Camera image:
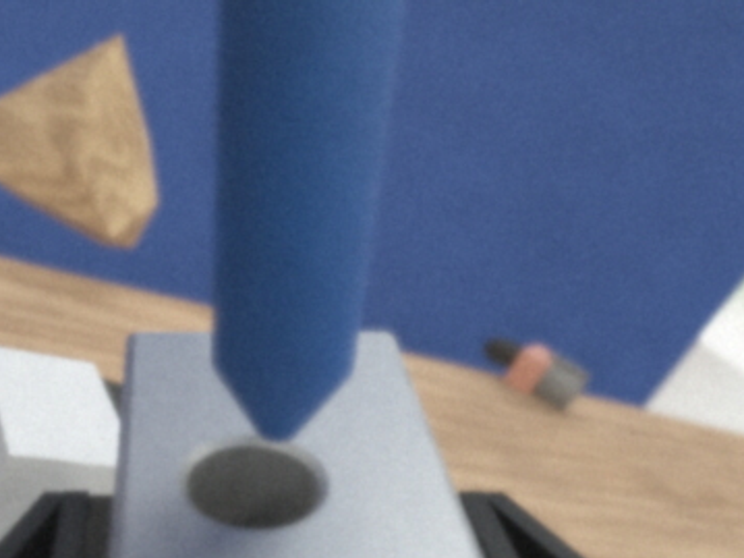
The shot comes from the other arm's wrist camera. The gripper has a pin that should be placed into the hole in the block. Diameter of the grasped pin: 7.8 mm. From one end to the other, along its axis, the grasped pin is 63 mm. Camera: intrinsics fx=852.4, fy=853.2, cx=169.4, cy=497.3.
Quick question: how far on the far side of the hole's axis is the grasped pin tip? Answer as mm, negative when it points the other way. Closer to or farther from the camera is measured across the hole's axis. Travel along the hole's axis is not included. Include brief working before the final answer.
Tip at x=276, y=431, hole at x=253, y=479
Gap along the axis ≈ 2.8 mm
Pushed straight in, it lands at x=273, y=469
Its miss has a component of 11.8 px away from the camera
Scale that way ≈ 10.35 px/mm
Offset = 11.8 / 10.35 = 1.1 mm
Final answer: 1.1
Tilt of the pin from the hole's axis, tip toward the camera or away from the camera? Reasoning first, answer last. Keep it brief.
If it were straight, the pin would be seen about 55° from end-on
It's seen about 56° from end-on
Its back end leans 56 - 55 = 1° away from the camera, so its tip points toward the camera
Final answer: Toward
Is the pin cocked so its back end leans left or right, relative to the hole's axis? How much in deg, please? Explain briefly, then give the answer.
Tip at x=276, y=431
20 mm back along its center line: x=305, y=50
If it were straight, that would be at x=314, y=54
The difference has a component of 8.6 px left
At about 23.16 px/mm, that's 8.6 / 23.16 = 0.4 mm
Its back end leans asin(0.4 / 20) = 1° that way, so its tip points right
Final answer: Left, 1 degree
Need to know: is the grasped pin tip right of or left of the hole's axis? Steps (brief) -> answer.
Tip at x=276, y=431, hole at x=253, y=479
Gap along the axis ≈ 2.8 mm
Pushed straight in, it lands at x=273, y=469
Its miss has a component of 18.7 px right
Scale that way ≈ 16.75 px/mm
Offset = 18.7 / 16.75 = 1.1 mm
Final answer: Right
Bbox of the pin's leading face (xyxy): [256, 420, 297, 442]
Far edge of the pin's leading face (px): x=277, y=420
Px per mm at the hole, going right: 16.8
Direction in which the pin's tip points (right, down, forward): [0.01, 0.79, 0.62]
